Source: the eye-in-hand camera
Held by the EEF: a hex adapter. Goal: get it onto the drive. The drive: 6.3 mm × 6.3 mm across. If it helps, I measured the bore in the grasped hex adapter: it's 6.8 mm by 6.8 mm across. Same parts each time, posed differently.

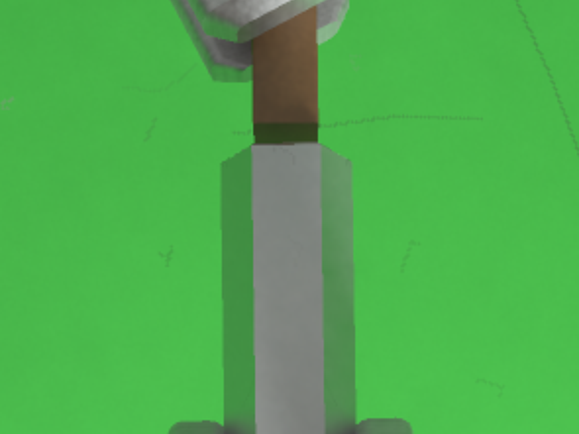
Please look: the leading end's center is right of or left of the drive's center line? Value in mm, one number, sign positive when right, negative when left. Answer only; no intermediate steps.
0

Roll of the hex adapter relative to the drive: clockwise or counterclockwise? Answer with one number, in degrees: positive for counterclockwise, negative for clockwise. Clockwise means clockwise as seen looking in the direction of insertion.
0
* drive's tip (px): [285, 133]
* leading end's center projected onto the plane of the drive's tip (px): [285, 133]
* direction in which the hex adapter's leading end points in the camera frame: [-0.01, -1.00, 0.01]

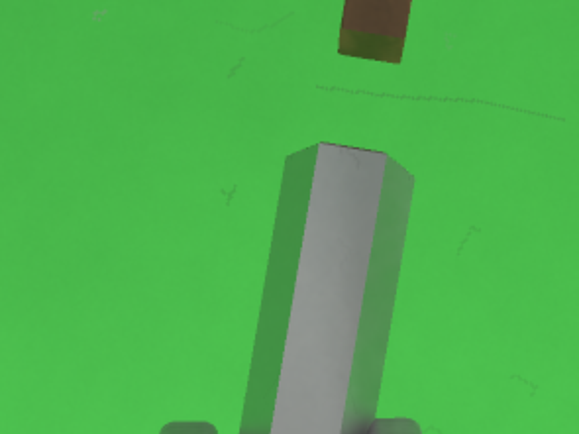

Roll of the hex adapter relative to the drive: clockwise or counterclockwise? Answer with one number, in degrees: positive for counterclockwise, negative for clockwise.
0
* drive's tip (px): [370, 46]
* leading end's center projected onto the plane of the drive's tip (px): [369, 52]
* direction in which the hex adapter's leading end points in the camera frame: [0.17, -0.99, 0.03]

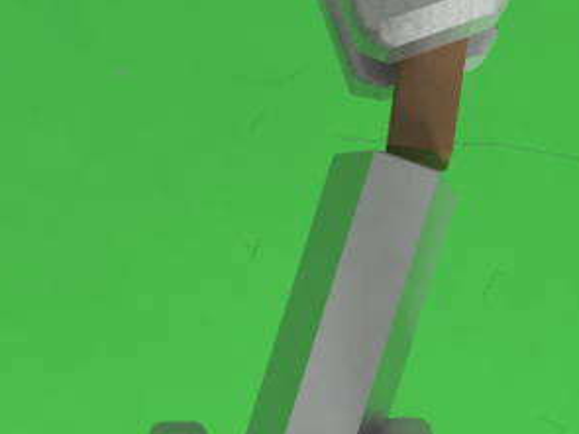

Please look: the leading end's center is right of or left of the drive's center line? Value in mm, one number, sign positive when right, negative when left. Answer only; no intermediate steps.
-2

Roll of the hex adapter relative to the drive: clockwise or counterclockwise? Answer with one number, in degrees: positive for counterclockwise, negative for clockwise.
-7
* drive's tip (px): [417, 158]
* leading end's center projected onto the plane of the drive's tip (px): [399, 153]
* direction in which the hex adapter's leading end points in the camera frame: [0.30, -0.95, 0.00]
